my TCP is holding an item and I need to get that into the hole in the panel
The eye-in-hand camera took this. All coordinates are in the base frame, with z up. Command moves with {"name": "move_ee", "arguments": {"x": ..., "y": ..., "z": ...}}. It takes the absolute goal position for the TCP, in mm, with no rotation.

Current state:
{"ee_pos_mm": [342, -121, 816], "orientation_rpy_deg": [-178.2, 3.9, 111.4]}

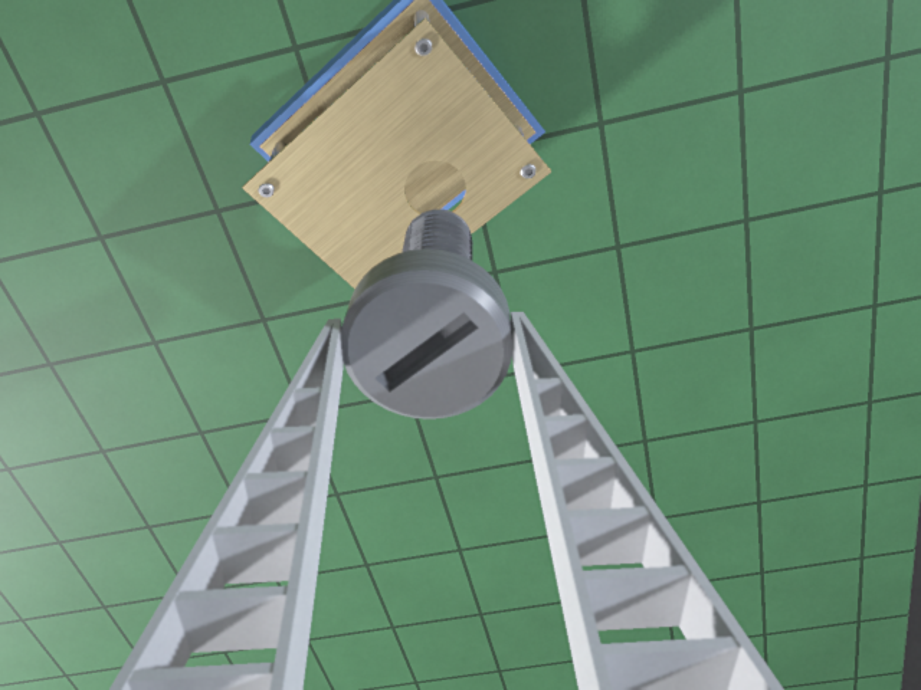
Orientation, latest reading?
[-178.2, 3.9, 111.4]
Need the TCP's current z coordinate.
816
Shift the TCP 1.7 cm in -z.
{"name": "move_ee", "arguments": {"x": 342, "y": -121, "z": 799}}
